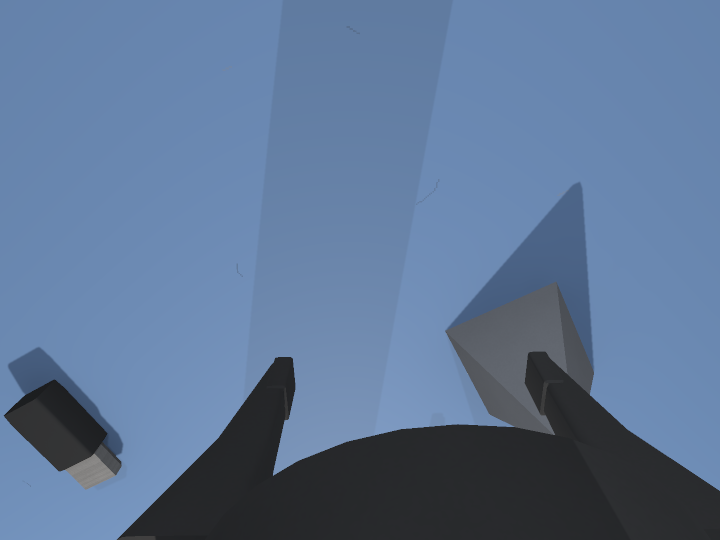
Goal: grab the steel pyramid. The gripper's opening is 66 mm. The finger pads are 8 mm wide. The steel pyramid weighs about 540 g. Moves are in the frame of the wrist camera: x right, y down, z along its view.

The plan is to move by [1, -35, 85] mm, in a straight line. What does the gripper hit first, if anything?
The table

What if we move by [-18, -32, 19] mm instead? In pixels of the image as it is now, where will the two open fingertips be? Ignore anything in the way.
[246, 262] and [449, 257]

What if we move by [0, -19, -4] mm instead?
[292, 307] and [530, 301]

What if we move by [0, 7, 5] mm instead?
[296, 391] and [520, 387]

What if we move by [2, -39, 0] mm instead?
[300, 238] and [531, 231]

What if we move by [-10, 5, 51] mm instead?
[286, 357] and [455, 354]

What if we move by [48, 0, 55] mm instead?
[434, 343] and [601, 339]

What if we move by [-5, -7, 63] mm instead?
[302, 323] and [462, 319]

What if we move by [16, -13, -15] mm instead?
[349, 332] and [609, 326]
